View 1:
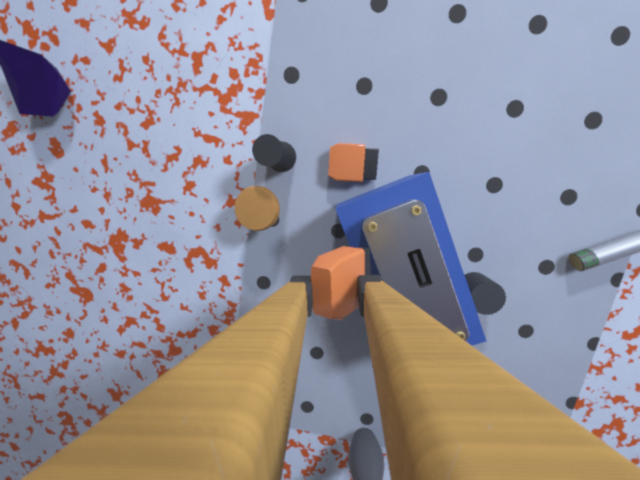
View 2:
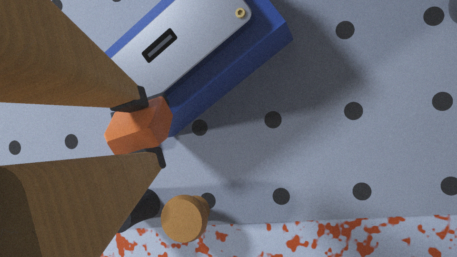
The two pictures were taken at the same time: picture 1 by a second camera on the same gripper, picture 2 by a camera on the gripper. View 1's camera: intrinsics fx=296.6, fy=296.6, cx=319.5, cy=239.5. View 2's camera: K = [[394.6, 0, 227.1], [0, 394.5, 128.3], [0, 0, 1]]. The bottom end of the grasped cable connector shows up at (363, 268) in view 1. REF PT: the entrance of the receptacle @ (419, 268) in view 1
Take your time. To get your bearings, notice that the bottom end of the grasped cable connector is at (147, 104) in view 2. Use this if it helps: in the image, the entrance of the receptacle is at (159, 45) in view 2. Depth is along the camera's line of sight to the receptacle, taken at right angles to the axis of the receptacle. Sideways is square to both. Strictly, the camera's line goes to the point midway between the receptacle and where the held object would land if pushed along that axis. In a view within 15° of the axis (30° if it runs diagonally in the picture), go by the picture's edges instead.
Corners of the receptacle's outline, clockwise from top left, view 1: (406, 252), (420, 247), (432, 284), (419, 288)
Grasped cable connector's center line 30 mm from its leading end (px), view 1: (328, 288)
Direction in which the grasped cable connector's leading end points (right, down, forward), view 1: [0.60, -0.20, 0.77]
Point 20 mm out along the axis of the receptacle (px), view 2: (143, 39)
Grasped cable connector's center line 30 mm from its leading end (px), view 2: (135, 137)
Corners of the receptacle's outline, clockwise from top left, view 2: (140, 53), (170, 27), (178, 37), (148, 63)
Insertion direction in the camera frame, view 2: [0.24, -0.04, 0.97]
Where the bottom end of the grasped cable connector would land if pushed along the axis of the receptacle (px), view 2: (165, 105)
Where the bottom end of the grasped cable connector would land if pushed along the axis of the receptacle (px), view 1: (361, 257)
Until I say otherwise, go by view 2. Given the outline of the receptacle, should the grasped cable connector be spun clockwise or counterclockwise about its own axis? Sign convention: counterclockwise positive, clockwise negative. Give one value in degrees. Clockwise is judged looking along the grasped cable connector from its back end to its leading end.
20
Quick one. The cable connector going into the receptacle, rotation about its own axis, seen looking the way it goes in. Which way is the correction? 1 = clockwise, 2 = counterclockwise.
2
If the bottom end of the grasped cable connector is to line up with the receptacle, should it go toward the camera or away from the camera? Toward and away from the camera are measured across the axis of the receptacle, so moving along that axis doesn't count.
Away
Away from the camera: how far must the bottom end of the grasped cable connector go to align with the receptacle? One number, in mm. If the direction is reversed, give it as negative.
11.0
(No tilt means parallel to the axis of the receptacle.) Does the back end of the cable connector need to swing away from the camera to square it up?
Yes
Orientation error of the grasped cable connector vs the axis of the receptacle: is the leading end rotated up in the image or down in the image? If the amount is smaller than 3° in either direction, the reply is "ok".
Up
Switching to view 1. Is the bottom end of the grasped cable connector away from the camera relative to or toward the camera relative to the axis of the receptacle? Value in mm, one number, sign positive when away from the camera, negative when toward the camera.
-22.1
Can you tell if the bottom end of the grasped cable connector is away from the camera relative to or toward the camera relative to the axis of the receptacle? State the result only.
Toward
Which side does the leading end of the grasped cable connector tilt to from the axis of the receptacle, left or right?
Right
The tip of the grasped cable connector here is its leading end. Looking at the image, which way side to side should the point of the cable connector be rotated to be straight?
Left
